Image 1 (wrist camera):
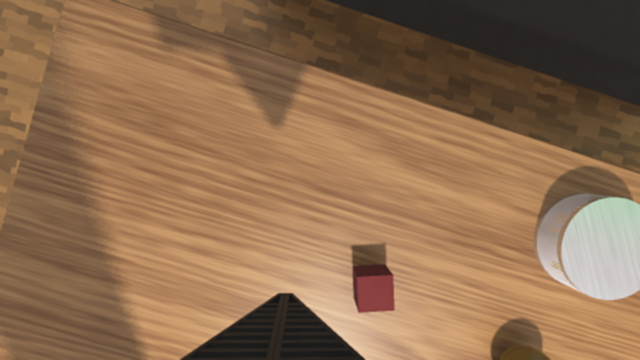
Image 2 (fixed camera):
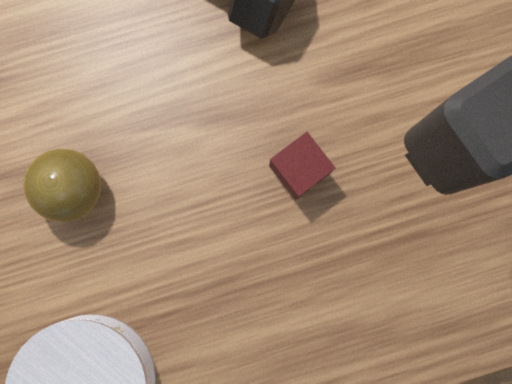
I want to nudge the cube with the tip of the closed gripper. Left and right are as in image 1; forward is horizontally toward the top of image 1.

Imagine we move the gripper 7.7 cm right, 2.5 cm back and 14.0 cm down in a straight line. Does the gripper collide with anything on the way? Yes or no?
Yes
